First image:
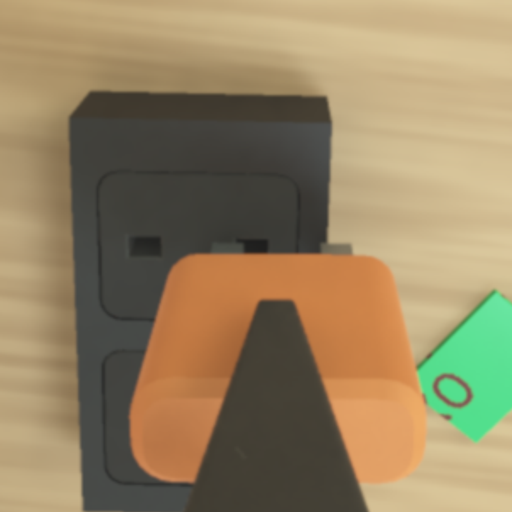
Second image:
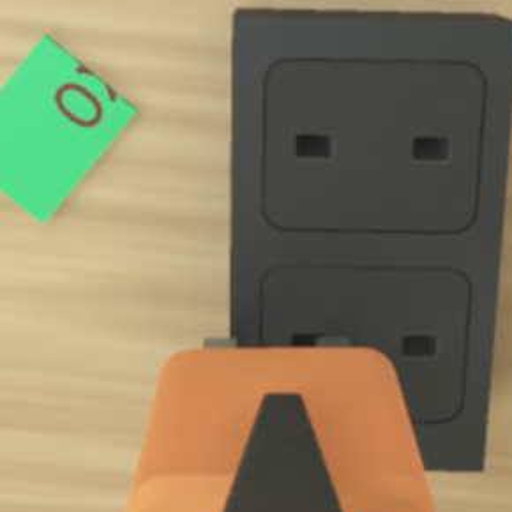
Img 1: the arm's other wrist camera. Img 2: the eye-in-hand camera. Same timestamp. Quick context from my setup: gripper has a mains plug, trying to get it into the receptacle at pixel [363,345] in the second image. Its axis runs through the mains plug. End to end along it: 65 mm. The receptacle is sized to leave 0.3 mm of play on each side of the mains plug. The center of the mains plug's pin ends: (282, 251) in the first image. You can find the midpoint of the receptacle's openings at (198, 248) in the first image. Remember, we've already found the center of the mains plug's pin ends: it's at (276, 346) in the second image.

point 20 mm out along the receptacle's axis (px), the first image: (188, 291)
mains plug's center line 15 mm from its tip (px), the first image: (281, 283)
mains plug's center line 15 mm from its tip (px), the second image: (277, 378)
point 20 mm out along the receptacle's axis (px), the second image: (373, 390)
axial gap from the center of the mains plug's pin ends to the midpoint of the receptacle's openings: 1 mm
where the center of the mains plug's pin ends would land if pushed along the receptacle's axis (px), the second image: (276, 344)
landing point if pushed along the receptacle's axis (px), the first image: (282, 250)
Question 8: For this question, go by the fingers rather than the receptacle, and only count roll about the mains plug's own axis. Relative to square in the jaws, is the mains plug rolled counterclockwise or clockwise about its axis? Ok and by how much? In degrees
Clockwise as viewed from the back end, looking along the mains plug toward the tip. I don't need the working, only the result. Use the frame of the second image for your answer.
0°
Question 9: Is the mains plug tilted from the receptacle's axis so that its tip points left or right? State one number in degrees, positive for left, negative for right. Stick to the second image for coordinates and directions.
0
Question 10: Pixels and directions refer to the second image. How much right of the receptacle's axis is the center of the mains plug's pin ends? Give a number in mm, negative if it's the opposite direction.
-17
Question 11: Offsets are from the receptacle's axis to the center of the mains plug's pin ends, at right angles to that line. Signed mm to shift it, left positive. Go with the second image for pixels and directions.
-17 mm
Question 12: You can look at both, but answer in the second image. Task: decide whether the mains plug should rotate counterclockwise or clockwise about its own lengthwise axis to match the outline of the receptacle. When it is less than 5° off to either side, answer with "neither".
neither
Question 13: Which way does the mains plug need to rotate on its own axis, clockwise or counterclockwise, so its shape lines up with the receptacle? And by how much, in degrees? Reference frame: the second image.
clockwise, 1°
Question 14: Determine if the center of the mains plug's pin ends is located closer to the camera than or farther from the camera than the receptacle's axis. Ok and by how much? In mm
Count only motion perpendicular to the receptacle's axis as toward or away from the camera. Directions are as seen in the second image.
closer, 2 mm
